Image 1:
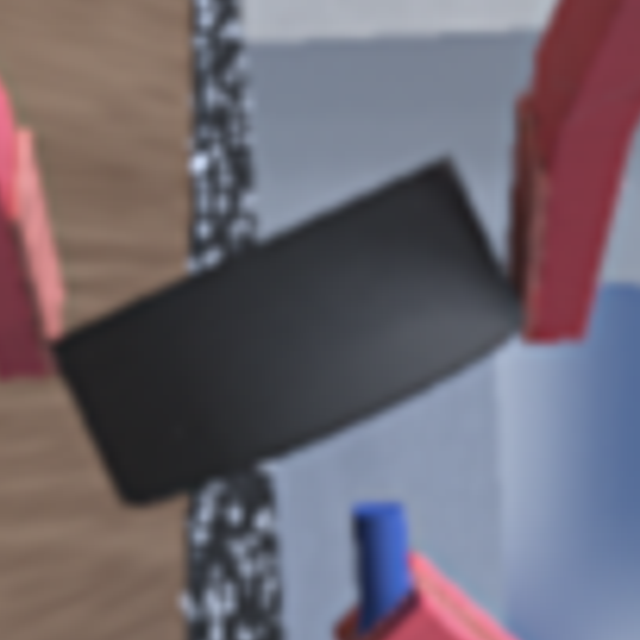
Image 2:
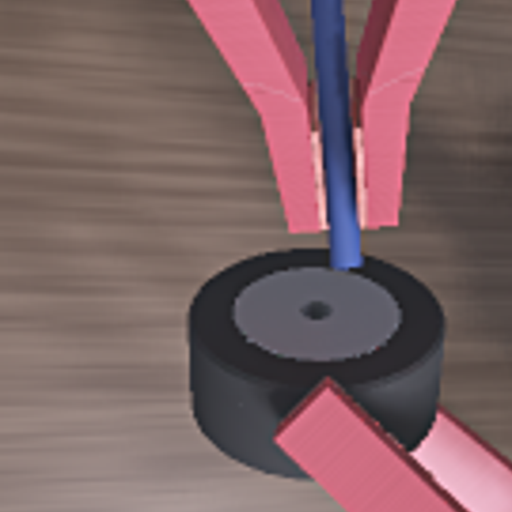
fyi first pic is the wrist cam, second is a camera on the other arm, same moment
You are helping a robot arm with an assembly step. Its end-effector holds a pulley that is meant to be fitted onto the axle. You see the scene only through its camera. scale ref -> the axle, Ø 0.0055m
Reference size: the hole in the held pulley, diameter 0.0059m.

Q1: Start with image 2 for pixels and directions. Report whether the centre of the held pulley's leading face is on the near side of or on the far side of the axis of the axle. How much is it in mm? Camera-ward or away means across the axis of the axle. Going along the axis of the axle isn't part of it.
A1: 4.8 mm to the far side
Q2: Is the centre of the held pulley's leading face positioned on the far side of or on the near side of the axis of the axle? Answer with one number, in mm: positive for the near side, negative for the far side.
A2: -4.8
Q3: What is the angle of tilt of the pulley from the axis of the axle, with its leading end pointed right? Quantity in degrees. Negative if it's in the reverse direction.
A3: 5
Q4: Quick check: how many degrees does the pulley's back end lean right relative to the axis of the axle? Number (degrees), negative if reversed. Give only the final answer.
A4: -5
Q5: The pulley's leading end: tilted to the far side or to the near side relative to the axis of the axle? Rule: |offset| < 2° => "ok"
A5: near side
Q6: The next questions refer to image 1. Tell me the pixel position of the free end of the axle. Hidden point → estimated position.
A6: x=377, y=508
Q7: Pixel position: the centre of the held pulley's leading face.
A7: x=323, y=414
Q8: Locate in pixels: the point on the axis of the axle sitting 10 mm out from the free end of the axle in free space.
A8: x=371, y=410
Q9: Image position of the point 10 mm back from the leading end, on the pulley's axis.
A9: x=283, y=327
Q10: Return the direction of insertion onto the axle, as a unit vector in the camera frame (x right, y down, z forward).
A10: [0.08, 0.99, 0.12]
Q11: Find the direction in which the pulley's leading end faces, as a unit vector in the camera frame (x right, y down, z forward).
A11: [0.42, 0.91, -0.01]
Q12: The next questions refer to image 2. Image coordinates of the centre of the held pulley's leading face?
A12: x=316, y=310
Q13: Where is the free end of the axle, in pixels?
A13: x=346, y=265
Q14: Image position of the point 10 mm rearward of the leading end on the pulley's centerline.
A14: x=315, y=355
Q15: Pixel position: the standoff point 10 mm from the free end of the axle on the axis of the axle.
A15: x=350, y=321
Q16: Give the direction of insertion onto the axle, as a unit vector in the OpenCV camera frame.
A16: [-0.08, -0.99, -0.11]
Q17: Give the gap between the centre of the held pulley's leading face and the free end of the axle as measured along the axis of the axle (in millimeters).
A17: 8.7
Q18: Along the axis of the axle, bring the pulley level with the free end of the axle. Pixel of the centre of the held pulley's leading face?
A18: x=312, y=263
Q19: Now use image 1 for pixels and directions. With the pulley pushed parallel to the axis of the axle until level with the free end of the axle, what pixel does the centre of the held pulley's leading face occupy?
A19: x=329, y=496
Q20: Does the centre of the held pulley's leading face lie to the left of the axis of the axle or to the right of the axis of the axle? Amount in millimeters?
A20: 4.9 mm left
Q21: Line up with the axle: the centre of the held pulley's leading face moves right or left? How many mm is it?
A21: 4.9 mm right
